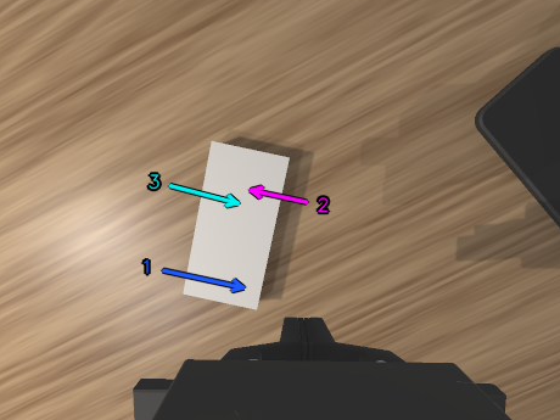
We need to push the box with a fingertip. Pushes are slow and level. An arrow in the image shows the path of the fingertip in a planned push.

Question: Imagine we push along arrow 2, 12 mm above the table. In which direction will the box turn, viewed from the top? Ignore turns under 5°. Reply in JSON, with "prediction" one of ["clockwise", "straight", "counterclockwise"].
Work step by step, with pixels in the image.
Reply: The push goes from (306, 202) to (251, 190).
In the image, it goes mostly left.
The center of mass is at (236, 226).
The push's line passes above the center of mass.
Pushing left, above the center of mass, turns it counterclockwise.
Answer: {"prediction": "counterclockwise"}
